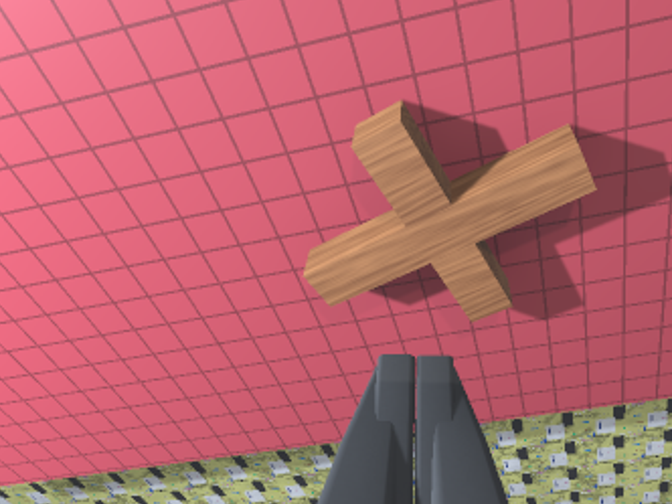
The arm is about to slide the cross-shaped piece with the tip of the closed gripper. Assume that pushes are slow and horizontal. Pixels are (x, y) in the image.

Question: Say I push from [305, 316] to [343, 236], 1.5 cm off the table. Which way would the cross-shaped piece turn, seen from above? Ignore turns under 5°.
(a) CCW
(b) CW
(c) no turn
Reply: b

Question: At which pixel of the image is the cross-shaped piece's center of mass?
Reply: [440, 222]
